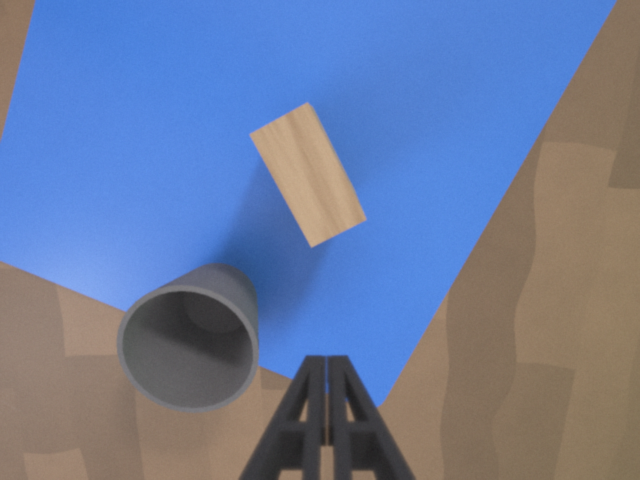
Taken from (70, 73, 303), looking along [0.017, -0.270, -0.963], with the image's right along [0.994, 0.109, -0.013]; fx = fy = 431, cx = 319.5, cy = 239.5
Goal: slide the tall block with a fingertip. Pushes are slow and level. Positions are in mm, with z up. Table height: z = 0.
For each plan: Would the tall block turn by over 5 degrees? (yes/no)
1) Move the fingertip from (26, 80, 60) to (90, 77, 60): yes
